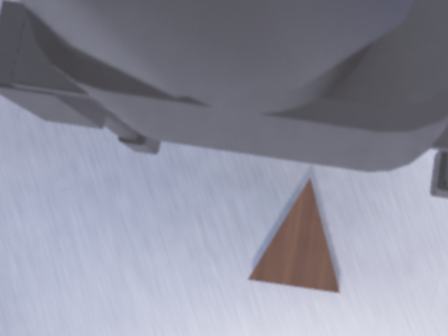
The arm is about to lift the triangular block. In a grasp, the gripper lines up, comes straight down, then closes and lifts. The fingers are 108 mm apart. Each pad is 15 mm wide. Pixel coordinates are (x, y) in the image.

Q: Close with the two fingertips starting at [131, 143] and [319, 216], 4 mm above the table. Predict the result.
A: A finger hits the triangular block on the way in.
